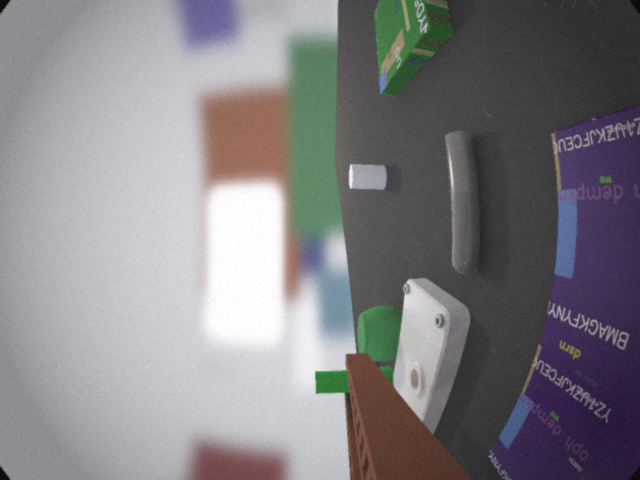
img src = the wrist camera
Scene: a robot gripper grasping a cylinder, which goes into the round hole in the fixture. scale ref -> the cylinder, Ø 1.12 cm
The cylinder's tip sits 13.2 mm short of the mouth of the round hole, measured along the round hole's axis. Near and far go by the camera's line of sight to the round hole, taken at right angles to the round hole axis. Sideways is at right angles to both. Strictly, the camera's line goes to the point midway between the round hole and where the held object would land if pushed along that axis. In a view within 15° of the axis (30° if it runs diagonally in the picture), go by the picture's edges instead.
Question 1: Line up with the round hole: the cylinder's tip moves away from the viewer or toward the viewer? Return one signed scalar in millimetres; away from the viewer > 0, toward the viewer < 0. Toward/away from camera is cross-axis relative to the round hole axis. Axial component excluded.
2

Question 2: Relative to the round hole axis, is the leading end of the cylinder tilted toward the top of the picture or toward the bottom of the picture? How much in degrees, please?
Up, 1.2°
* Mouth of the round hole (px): (414, 379)
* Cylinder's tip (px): (390, 377)
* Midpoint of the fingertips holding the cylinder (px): (355, 372)
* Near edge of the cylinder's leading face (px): (393, 376)
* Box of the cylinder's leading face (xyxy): [386, 366, 393, 388]
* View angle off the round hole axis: 69.1°
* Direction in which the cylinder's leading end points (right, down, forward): [1.00, -0.01, 0.02]
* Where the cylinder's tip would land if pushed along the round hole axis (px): (415, 374)
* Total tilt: 1.4°
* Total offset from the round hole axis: 3 mm
